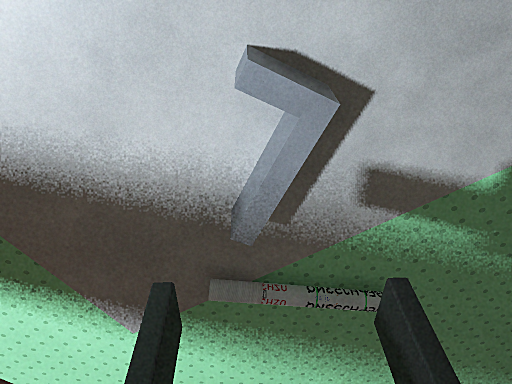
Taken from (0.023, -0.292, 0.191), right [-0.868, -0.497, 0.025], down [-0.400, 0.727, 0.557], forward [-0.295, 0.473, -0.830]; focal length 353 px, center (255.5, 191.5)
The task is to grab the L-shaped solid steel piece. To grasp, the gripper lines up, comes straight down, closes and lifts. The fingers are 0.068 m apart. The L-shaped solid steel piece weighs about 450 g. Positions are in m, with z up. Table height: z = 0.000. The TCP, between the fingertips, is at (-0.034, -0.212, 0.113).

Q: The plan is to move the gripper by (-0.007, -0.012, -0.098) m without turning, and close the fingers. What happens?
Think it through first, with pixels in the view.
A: Open fingertips: (226, 151) and (347, 149)
Their height above the table: 0.014 m
Way in: clear.
The fingers overlap it by 0.016 m from their tips.
Width at the pads: 0.025 m
Once gripped, the pads press on it head-on.
Weight: about 450 g
Center of mass: (275, 146), 0.006 m horizontally from the middle of where it's gripped
The pads can hold that.
Answer: It's held firmly, and lifts cleanly.
